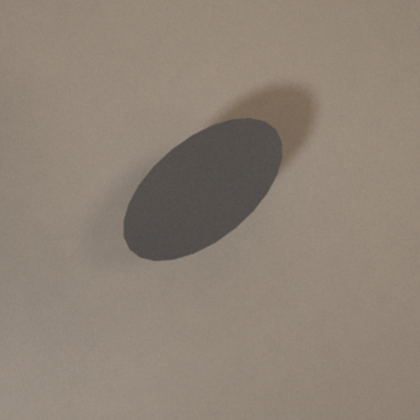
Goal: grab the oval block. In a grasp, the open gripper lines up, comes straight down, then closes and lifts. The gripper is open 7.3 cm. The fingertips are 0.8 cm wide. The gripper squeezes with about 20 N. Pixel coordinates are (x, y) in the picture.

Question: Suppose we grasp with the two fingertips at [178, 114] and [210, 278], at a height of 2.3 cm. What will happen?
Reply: It's held firmly, and lifts cleanly.
